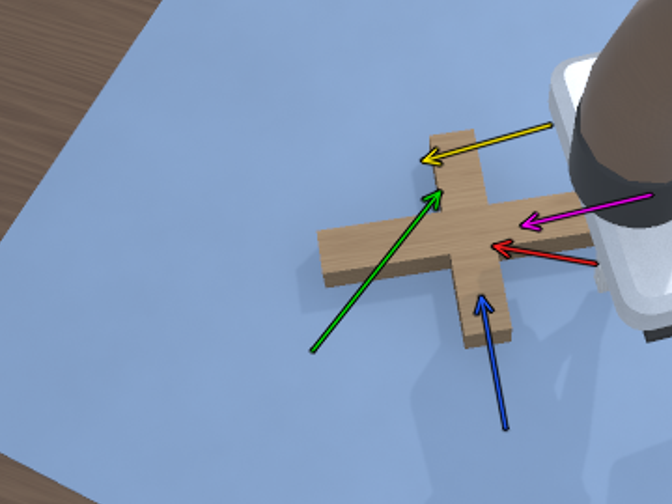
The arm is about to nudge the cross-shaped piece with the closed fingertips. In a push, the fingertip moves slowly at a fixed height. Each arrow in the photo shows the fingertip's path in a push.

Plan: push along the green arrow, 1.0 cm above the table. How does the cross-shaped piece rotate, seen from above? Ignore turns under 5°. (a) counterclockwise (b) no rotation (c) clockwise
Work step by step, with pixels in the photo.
The push goes from [312, 350] to [439, 192].
In the photo, it goes mostly up.
The center of mass is at [469, 236].
The push's line passes left of the center of mass.
Pushing up, left of the center of mass, turns it clockwise.
Answer: c
